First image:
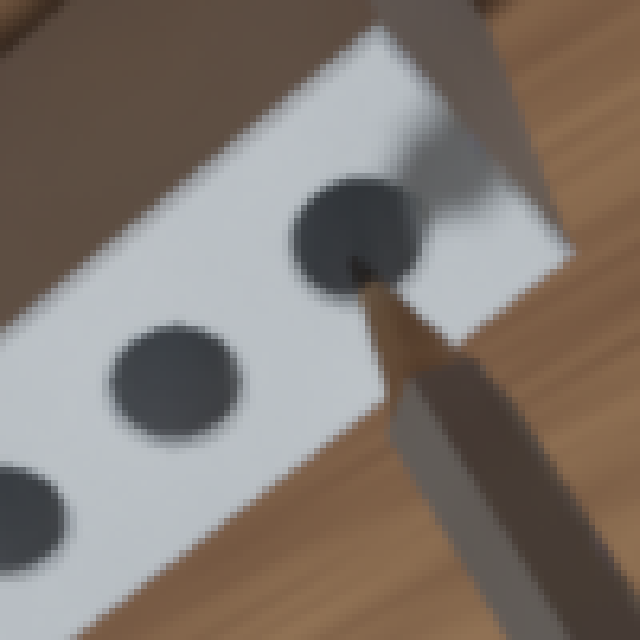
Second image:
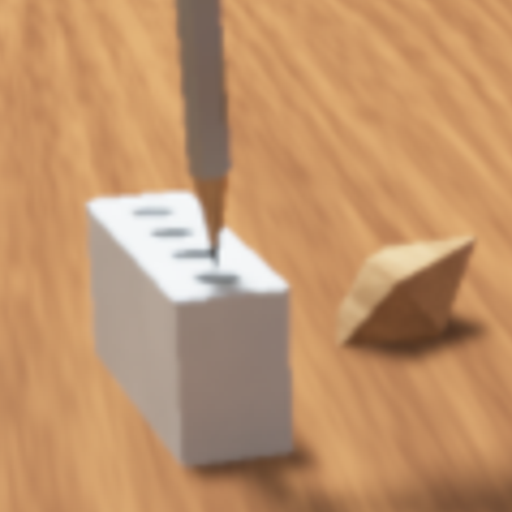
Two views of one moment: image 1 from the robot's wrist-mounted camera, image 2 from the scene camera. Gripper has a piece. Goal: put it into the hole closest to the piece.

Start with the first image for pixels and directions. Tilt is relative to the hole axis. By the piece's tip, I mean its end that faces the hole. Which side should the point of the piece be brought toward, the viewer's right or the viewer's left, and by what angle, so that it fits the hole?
The viewer's right, 9°
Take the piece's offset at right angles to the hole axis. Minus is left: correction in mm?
0.8 mm
